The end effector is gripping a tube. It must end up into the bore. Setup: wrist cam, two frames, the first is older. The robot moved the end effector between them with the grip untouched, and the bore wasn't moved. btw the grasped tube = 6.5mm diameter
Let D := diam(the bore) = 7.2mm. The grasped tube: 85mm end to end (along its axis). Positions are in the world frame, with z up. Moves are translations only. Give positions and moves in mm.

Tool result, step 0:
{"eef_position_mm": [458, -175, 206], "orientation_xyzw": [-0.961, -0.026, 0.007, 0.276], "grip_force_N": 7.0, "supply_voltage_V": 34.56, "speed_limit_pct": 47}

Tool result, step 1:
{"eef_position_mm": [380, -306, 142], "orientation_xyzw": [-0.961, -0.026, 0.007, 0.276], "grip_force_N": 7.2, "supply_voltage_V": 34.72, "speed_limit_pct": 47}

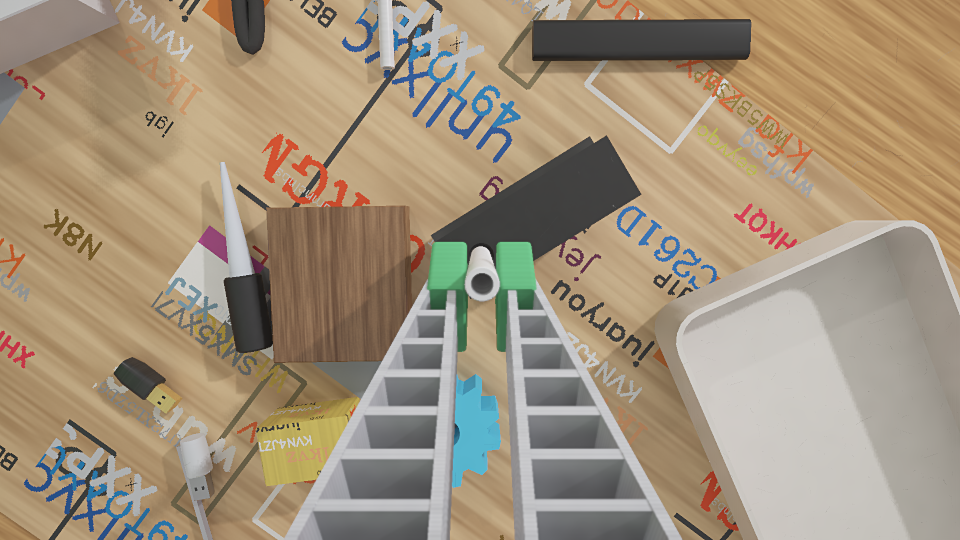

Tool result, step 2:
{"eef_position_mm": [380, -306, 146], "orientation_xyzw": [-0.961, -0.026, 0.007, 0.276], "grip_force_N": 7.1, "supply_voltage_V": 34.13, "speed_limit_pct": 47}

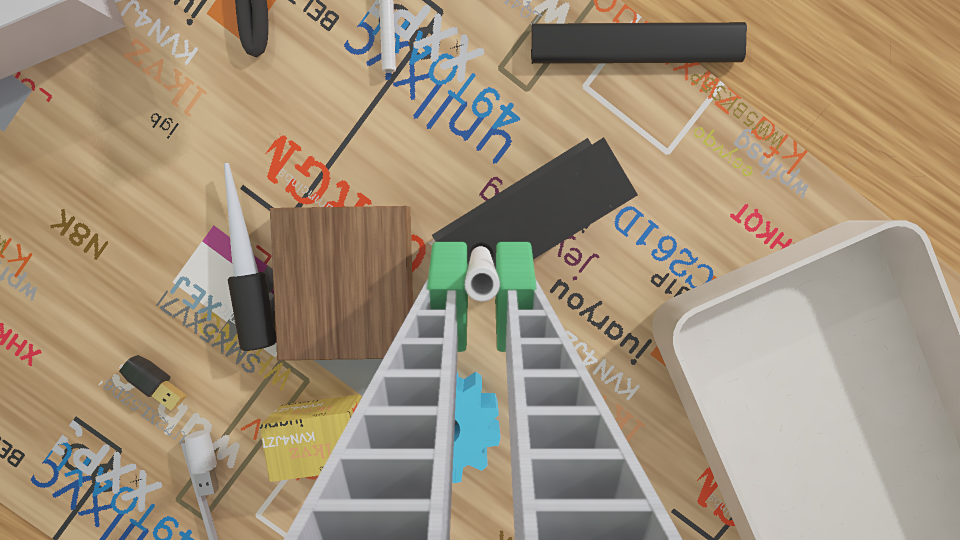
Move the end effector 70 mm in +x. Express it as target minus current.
[70, 0, 0]
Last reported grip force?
7.1 N
